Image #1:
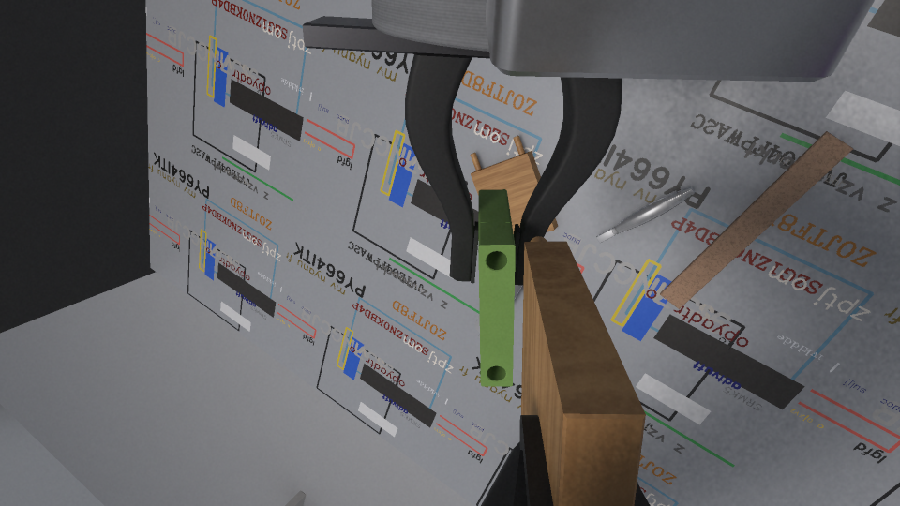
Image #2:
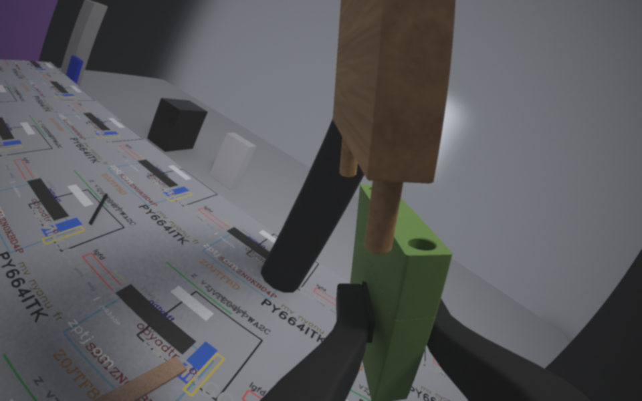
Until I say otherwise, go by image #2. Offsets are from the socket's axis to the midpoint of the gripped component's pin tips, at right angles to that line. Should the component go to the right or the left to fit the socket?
It should go to the right.
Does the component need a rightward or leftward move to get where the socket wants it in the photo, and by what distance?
Rightward, 9.4 mm
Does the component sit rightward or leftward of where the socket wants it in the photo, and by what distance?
Leftward, 9.4 mm
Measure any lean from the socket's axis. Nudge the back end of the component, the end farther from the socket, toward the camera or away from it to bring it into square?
Away from it
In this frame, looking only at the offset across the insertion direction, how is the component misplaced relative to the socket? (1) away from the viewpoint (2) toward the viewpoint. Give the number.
2
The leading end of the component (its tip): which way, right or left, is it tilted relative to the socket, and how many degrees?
Left, 1.7°
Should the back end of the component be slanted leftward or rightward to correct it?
It should be slanted leftward.
